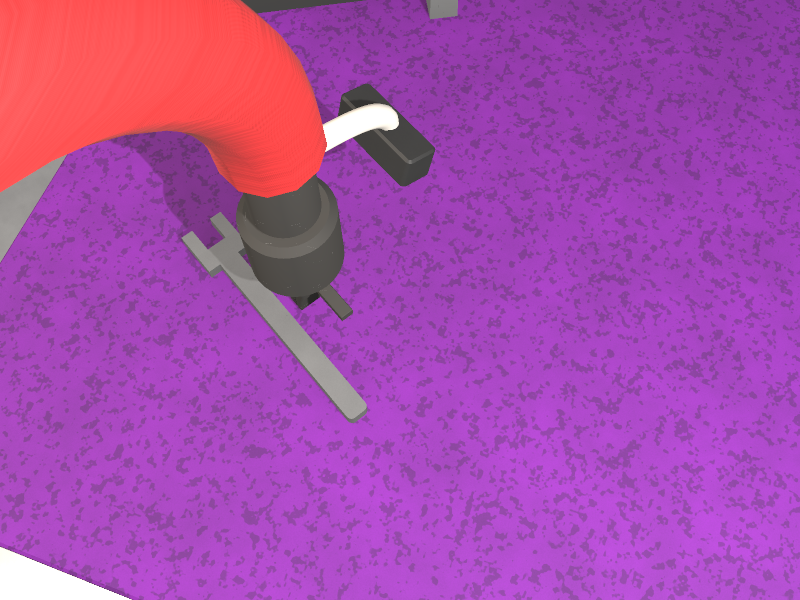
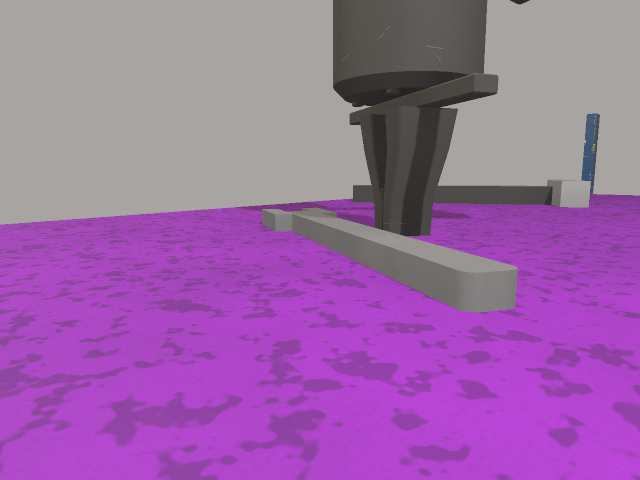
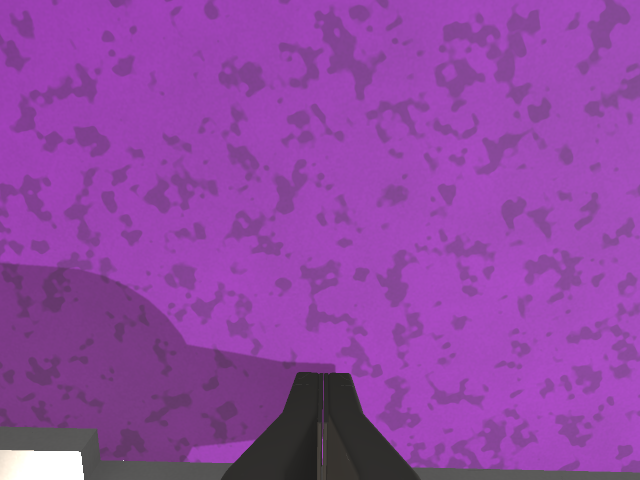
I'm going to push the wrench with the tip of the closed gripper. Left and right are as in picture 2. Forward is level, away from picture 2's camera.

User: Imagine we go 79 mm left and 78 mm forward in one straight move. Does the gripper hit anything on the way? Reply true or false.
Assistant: true
